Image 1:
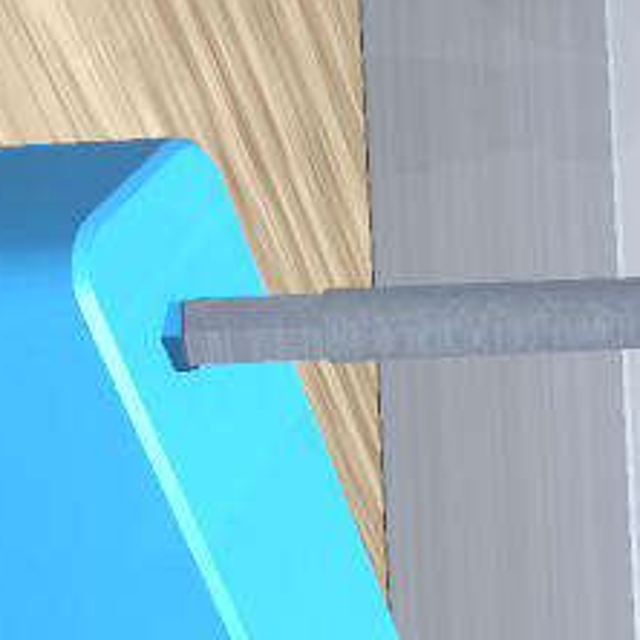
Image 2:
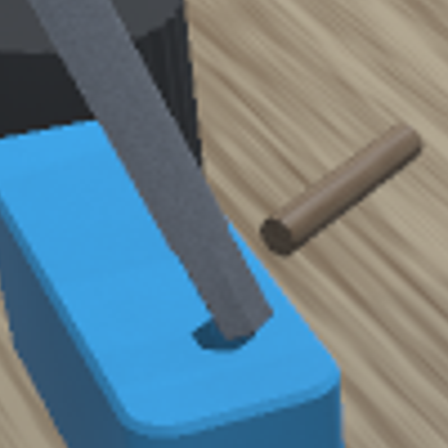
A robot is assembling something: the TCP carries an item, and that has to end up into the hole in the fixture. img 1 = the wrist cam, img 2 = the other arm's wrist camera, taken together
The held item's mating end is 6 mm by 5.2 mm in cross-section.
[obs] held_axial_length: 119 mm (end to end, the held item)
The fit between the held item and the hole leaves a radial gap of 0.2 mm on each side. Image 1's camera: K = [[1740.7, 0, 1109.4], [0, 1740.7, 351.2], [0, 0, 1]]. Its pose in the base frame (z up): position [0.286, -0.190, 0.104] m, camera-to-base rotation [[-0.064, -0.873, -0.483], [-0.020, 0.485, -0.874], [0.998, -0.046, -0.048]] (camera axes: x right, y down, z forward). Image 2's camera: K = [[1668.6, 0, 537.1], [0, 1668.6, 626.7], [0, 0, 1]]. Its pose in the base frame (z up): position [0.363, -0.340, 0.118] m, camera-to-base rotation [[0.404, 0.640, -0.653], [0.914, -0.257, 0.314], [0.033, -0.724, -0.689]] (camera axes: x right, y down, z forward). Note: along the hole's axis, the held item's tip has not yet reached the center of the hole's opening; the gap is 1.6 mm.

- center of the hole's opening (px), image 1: [184, 336]
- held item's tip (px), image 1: [185, 331]
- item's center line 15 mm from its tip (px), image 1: [395, 323]
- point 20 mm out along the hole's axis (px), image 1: [434, 324]
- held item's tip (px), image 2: [247, 323]
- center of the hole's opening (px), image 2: [223, 334]
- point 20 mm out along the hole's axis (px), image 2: [201, 146]
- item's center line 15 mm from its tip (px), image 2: [174, 190]
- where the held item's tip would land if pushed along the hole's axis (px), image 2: [248, 338]
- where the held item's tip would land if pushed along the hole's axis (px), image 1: [164, 332]
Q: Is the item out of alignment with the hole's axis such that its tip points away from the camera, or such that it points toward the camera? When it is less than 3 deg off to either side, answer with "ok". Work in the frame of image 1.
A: toward
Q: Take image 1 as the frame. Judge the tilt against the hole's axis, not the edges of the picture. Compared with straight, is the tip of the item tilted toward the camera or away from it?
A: The tip is tilted 21.7° toward the camera.
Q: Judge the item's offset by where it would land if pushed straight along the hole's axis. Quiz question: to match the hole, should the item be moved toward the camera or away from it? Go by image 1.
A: Away from it
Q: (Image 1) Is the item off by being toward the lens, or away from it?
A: Toward the lens, 2.6 mm.
